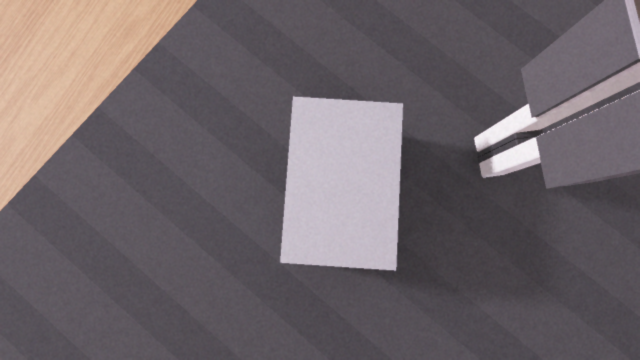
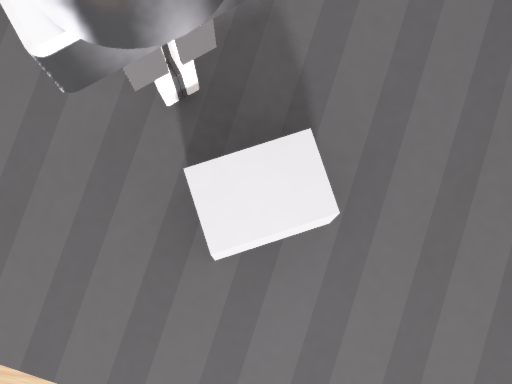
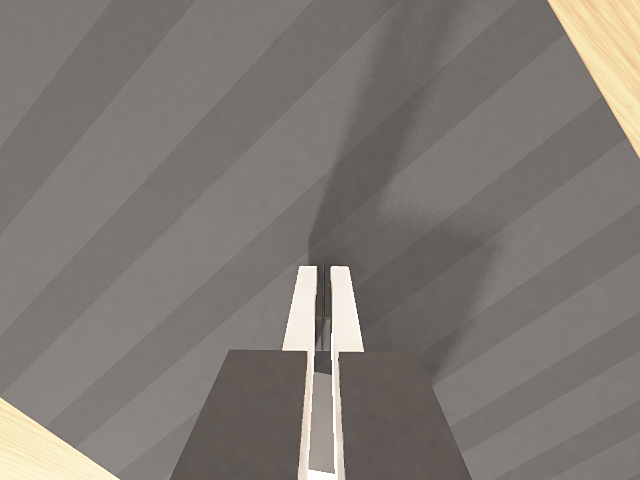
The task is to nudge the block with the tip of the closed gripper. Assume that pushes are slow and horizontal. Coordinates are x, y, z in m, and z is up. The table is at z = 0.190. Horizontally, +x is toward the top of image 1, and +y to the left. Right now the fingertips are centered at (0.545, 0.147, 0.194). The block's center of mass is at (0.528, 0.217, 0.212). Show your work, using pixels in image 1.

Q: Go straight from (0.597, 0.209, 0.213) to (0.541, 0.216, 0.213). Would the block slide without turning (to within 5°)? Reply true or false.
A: Center of mass: (340, 188)
Path: (357, 32) to (344, 156)
The line of the push goes through the center of mass.
That leaves almost no lever to turn it.
Answer: true
